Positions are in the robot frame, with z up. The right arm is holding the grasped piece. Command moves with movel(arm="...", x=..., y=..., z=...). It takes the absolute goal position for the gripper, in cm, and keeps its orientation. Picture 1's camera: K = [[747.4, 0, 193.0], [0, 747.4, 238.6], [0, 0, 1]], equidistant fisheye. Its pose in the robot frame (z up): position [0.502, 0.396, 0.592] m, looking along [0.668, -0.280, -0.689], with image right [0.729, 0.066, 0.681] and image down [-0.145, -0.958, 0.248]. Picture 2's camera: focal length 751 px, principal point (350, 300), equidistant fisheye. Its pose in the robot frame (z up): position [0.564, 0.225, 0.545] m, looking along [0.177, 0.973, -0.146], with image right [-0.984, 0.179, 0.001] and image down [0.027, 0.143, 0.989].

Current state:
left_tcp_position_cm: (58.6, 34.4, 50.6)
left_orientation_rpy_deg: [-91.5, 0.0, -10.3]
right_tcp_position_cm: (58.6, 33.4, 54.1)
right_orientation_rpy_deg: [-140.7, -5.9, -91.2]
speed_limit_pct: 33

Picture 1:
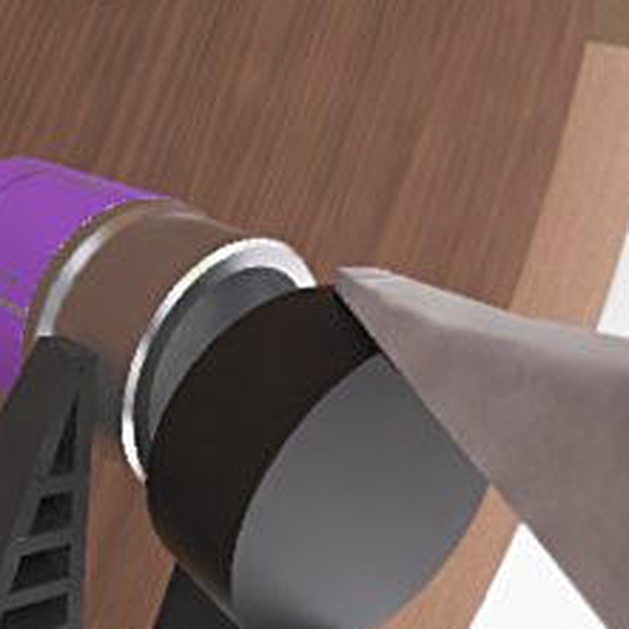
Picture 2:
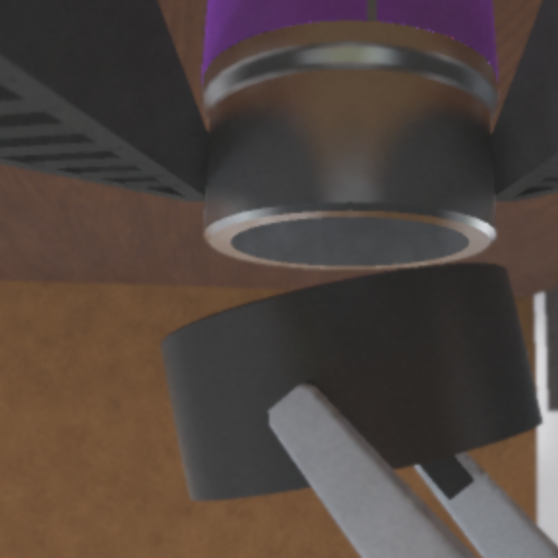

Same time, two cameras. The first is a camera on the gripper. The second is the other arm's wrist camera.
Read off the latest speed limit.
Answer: 33%
